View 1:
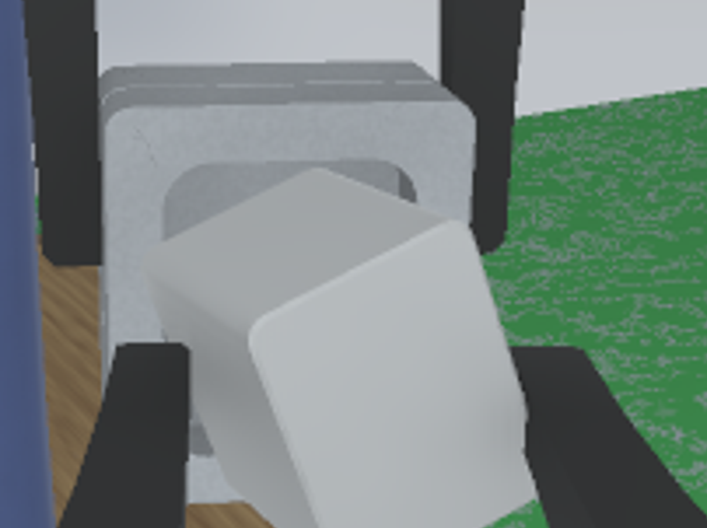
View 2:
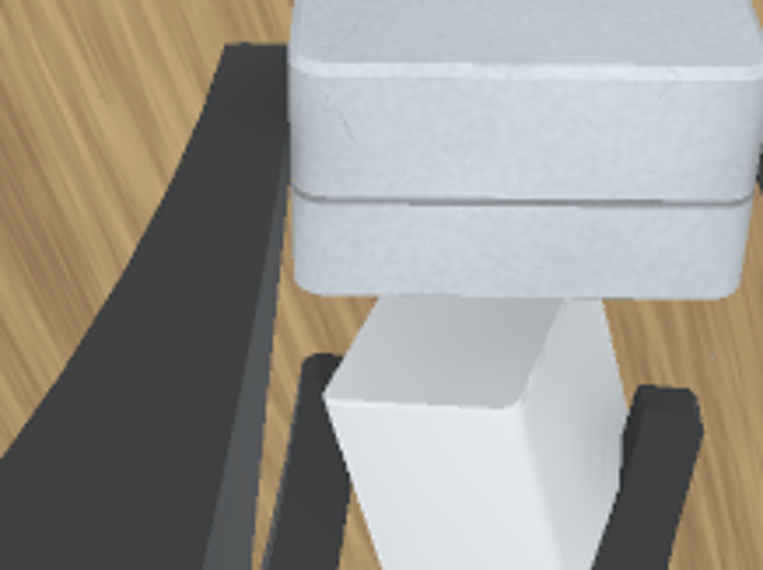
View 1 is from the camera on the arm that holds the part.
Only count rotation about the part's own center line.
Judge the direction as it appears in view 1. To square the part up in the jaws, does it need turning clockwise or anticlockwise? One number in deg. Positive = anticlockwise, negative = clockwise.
-21.9

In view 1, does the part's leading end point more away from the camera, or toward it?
away

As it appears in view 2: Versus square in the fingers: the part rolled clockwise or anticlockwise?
clockwise

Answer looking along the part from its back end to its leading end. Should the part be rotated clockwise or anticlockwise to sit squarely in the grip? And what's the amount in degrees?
clockwise, 21.9 deg

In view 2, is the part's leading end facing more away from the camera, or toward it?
toward
